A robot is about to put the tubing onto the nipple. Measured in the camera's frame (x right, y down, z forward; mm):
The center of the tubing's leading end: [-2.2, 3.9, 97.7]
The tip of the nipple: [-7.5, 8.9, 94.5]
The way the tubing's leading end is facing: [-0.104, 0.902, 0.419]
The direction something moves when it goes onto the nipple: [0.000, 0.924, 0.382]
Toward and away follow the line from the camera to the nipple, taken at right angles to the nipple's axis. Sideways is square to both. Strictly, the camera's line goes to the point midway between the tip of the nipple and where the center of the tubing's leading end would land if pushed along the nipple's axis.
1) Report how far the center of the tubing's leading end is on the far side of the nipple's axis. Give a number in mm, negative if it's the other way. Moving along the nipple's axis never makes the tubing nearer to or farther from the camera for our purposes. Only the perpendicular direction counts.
4.5
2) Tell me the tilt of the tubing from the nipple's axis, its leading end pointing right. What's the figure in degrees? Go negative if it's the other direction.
-6
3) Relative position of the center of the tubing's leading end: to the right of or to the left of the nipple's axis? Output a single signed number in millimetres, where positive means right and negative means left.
5.5
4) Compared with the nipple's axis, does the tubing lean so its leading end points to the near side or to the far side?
Far side
